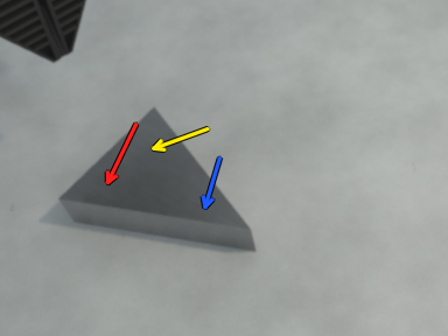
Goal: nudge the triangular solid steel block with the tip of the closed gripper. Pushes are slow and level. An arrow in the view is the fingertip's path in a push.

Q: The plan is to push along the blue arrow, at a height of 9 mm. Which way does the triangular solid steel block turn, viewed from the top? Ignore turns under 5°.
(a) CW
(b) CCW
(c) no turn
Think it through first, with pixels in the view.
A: The push goes from [219, 158] to [205, 207].
In the view, it goes mostly down.
The center of mass is at [158, 187].
The push's line passes right of the center of mass.
Pushing down, right of the center of mass, turns it clockwise.
Answer: a
